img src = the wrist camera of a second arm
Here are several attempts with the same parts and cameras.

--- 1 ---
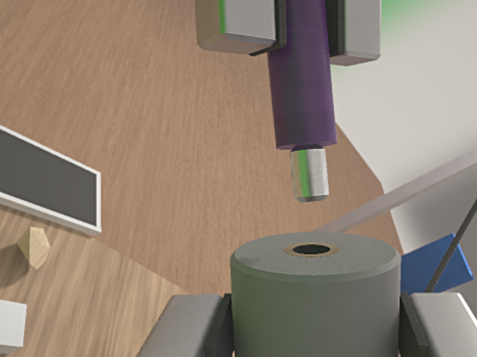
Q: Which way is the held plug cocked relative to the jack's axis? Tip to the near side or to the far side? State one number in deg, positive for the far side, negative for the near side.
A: -8
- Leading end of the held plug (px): [311, 201]
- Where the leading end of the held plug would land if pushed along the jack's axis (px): [312, 245]
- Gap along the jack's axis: 11 mm

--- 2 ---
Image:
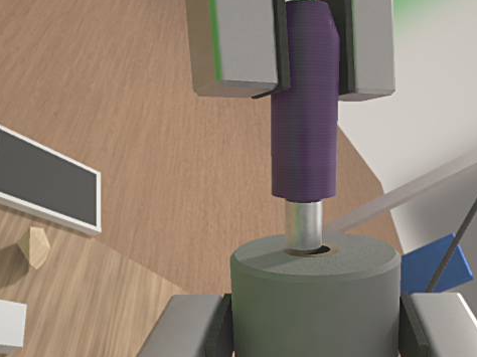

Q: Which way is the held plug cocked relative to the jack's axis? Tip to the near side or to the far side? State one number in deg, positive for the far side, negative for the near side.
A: 2
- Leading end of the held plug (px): [303, 250]
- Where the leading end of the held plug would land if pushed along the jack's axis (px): [303, 251]
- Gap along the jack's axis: 0 mm

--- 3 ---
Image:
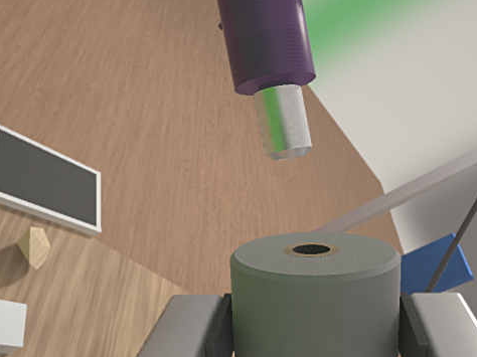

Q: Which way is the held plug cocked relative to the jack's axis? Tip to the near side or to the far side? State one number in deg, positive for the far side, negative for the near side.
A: -7
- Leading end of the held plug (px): [289, 158]
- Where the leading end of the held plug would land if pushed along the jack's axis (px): [292, 278]
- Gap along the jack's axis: 24 mm

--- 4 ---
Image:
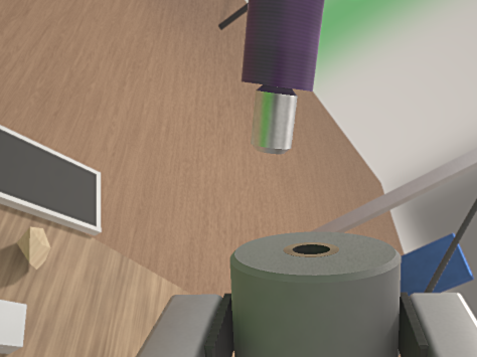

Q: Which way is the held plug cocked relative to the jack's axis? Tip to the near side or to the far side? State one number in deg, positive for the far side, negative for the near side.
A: 5
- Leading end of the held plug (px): [270, 151]
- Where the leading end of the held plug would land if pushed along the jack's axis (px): [273, 257]
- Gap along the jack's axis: 25 mm

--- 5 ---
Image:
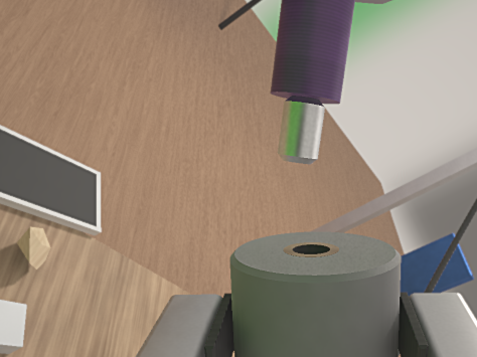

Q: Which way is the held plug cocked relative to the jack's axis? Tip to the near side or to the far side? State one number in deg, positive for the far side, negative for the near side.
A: -2
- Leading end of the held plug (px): [296, 162]
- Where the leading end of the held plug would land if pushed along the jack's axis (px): [298, 257]
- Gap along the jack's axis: 22 mm
